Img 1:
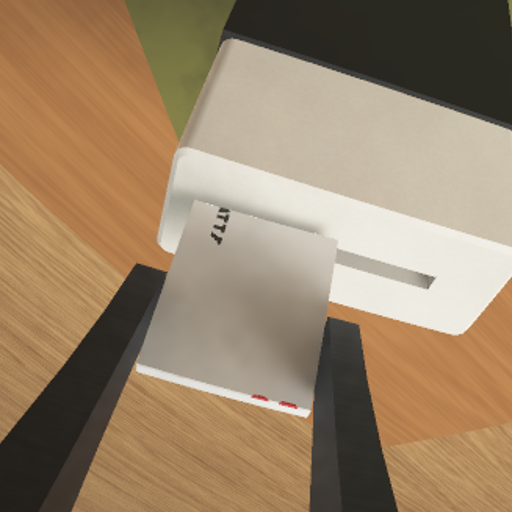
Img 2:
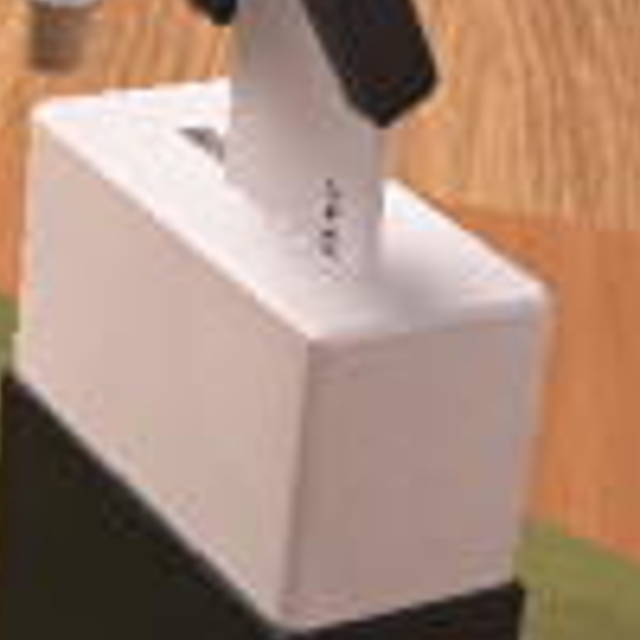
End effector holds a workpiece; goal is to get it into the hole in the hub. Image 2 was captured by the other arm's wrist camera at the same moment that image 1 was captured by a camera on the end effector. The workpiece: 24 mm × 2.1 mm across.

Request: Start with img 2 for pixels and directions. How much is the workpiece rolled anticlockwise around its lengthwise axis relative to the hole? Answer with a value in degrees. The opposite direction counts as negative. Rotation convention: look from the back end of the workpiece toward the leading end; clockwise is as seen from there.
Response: 2.3
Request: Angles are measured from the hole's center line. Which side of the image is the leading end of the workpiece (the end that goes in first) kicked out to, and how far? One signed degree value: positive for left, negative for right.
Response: -1.6°
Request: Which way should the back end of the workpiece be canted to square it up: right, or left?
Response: It should be canted right.
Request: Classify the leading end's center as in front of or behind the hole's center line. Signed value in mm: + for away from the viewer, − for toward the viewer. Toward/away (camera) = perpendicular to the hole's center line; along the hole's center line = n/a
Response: -18.7
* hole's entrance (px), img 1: (362, 263)
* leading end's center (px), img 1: (265, 223)
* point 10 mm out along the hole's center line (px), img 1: (356, 310)
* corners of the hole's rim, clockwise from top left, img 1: (294, 235), (436, 277), (427, 289), (288, 249)
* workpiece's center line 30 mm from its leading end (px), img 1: (225, 380)
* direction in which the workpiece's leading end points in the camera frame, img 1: [0.13, -0.64, 0.76]
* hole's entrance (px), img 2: (252, 173)
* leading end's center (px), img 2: (298, 226)
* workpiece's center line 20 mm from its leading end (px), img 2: (313, 33)
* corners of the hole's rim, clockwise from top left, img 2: (175, 129), (207, 125), (334, 220), (300, 225)
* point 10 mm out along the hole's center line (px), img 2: (262, 83)
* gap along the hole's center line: 2.7 mm
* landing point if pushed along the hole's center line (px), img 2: (295, 252)
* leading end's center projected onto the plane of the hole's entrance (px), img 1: (268, 211)
